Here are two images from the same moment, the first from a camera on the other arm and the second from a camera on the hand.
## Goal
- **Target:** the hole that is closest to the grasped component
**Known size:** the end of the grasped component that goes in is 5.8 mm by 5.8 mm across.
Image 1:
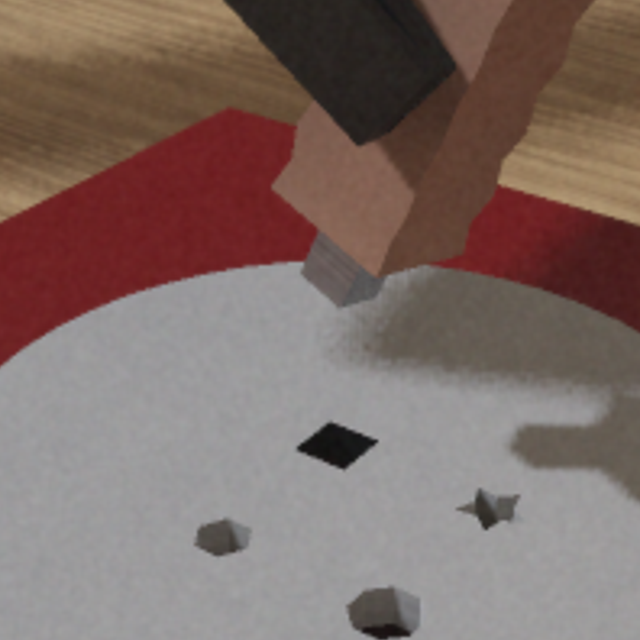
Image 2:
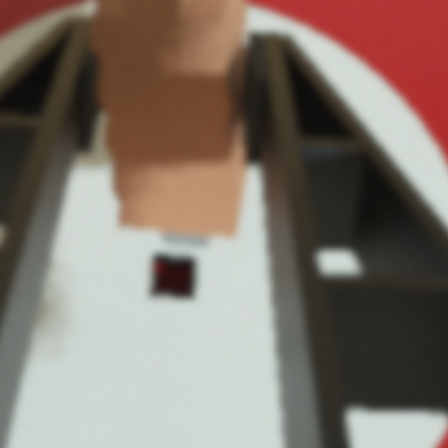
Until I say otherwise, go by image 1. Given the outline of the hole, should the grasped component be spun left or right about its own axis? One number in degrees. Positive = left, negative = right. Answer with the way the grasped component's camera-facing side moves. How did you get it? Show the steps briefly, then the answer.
Across its tip, its midline runs from [317, 269] to [357, 304]
Matched to the hole, that would run from [315, 270] to [359, 303]
So it's rolled about 7° left
Answer: -7

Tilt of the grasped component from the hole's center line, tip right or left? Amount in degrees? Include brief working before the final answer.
Tip at [337, 286]
20 mm back along its center line: [420, 112]
If it were straight, that would be at [337, 92]
The difference has a component of 82.8 px right
At about 10.92 px/mm, that's 82.8 / 10.92 = 7.6 mm
Its back end leans asin(7.6 / 20) = 22° that way, so its tip points left
Answer: left, 22 degrees

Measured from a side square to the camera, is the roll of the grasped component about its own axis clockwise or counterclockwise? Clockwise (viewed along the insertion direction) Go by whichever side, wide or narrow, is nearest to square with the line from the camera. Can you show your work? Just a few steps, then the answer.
Across its tip, its midline runs from [317, 269] to [357, 304]
Square to the camera, that would run from [311, 274] to [364, 299]
So it's rolled about 29° clockwise
Answer: clockwise
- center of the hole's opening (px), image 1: [336, 445]
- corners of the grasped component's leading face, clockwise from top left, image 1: [299, 274], [336, 264], [375, 299], [339, 309]
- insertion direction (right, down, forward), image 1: [0.00, 0.79, 0.61]
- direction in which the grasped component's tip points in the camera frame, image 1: [-0.38, 0.71, 0.60]
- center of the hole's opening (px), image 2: [173, 276]
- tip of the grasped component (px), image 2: [189, 229]
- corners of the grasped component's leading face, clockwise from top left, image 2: [170, 209], [216, 213], [209, 249], [162, 245]
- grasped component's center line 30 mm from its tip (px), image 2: [174, 48]
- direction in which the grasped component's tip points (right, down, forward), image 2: [0.05, 0.75, 0.66]
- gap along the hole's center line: 19.4 mm
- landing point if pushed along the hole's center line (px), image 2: [173, 275]
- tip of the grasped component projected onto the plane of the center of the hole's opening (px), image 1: [338, 445]
